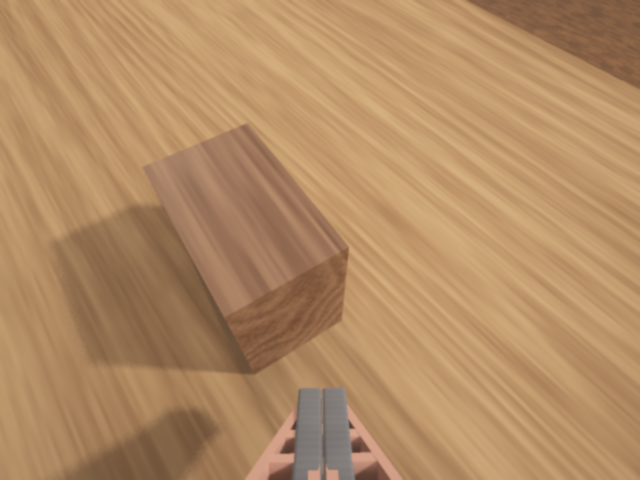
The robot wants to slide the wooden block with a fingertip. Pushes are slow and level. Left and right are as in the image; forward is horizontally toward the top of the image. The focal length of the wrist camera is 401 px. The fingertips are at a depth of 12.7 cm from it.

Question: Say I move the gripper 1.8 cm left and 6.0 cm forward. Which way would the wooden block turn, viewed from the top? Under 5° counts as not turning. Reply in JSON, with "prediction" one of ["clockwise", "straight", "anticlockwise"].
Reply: {"prediction": "anticlockwise"}

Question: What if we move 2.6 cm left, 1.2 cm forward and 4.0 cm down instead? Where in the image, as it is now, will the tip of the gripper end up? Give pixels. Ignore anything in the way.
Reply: (258, 393)

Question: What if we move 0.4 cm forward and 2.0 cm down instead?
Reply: (322, 403)
